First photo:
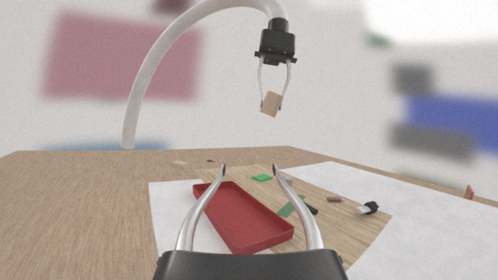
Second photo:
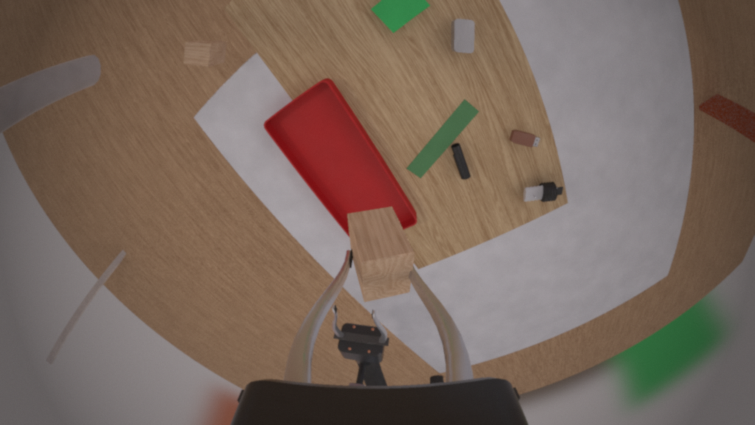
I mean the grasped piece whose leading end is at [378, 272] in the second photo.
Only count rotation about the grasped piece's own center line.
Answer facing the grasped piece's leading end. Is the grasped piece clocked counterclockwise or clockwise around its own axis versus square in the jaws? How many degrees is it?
clockwise, 14°
